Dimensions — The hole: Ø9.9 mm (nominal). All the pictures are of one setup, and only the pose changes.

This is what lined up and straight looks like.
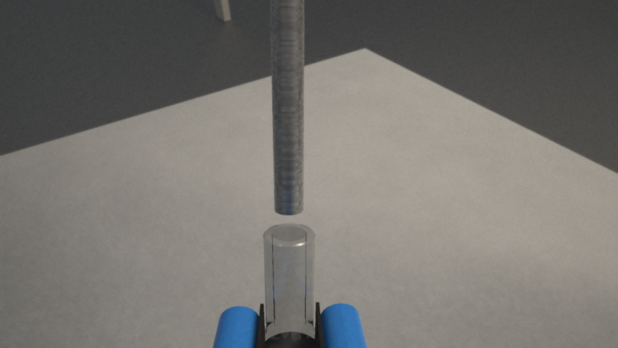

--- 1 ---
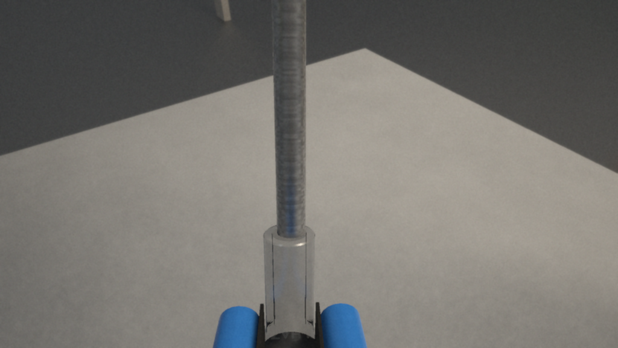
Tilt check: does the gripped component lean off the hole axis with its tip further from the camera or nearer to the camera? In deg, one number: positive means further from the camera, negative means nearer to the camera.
0
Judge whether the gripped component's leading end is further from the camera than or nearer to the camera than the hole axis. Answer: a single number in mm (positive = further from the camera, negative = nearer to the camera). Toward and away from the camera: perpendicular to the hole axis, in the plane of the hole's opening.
-0.4
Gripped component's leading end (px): [291, 231]
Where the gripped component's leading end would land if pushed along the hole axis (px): [291, 234]
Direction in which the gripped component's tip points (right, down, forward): [0.00, 0.96, 0.29]

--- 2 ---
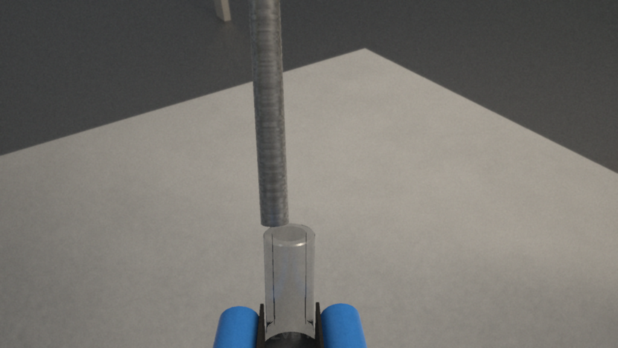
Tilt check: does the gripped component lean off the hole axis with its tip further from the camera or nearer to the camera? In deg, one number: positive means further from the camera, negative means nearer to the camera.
-7
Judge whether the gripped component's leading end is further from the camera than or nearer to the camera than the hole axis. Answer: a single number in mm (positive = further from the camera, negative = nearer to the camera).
+2.4
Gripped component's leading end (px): [274, 222]
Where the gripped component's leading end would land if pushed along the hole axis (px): [275, 230]
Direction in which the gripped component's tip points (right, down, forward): [0.03, 0.98, 0.18]
